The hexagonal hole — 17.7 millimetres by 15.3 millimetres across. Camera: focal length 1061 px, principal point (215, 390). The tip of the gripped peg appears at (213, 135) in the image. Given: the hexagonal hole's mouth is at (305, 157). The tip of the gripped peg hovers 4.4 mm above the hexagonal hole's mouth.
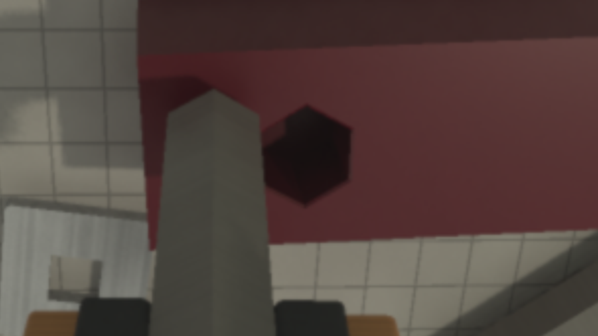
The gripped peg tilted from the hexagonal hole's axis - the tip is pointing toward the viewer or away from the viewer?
toward
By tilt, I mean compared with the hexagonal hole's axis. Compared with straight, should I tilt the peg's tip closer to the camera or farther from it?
Farther from the camera.
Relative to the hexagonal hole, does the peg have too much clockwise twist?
Yes.
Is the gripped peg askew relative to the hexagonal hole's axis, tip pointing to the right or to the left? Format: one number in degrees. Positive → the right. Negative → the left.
+4
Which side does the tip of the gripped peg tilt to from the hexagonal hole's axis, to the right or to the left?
right
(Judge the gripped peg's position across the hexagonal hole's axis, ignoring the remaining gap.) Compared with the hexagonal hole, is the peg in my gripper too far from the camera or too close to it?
It's too close to the camera.
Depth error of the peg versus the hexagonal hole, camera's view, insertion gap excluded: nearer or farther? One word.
nearer
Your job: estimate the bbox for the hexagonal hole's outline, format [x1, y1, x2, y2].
[260, 109, 351, 203]
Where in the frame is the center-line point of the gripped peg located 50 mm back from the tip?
(212, 305)
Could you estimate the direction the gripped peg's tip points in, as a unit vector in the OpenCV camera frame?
[0.00, -0.61, 0.79]
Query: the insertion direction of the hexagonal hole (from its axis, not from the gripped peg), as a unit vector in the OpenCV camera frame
[-0.06, -0.56, 0.83]
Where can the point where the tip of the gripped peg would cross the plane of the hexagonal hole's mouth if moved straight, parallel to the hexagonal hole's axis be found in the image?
(211, 125)
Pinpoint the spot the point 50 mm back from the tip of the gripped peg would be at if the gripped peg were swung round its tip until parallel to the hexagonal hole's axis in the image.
(235, 282)
